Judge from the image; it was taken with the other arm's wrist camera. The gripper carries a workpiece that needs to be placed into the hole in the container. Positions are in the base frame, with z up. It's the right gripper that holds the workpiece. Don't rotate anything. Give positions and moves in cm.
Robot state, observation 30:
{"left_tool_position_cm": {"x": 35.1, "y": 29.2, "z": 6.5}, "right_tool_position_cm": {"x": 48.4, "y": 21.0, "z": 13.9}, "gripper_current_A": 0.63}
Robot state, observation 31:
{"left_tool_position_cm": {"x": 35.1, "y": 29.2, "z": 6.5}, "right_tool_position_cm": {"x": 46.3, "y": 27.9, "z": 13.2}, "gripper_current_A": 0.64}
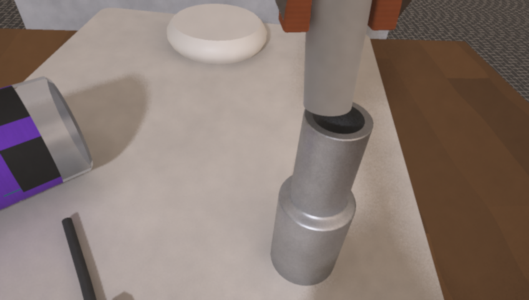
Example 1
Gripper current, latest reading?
0.64 A

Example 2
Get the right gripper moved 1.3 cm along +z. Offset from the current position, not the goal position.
{"x": 0.0, "y": 0.0, "z": 1.3}
